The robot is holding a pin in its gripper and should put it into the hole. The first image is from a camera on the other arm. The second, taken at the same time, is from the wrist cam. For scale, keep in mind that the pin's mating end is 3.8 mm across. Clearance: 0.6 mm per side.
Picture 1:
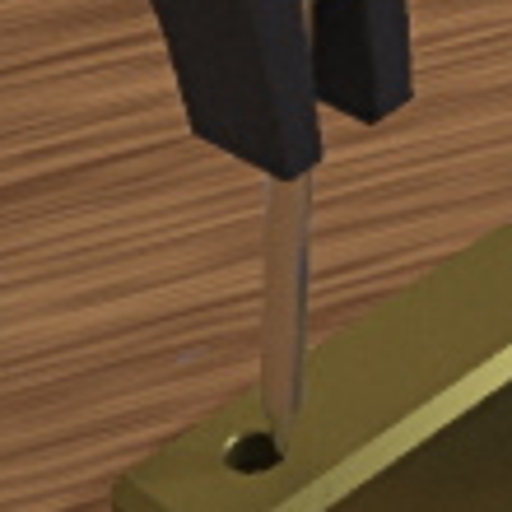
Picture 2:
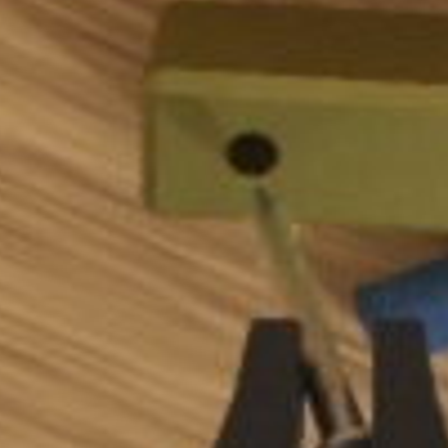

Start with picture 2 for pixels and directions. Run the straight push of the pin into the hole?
No. Tilt the pin's rear end 13° left, pivoting on its tip. Shift the pin 0.8 mm left and 2.8 mm to the near side. Then slide it straight in.
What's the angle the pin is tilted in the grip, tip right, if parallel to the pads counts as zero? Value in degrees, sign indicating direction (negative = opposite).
-13
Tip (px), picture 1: (280, 452)
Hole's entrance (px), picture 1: (254, 450)
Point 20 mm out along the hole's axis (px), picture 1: (219, 271)
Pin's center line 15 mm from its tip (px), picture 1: (285, 300)
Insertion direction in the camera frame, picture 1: [0.03, 0.80, 0.60]
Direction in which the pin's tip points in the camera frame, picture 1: [-0.11, 0.88, 0.45]
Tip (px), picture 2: (256, 187)
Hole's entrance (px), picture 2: (251, 156)
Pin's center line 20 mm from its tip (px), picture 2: (295, 297)
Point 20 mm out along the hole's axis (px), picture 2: (239, 266)
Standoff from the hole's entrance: 1.1 mm
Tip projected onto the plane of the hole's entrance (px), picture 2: (257, 181)
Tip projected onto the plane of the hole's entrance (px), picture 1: (282, 461)
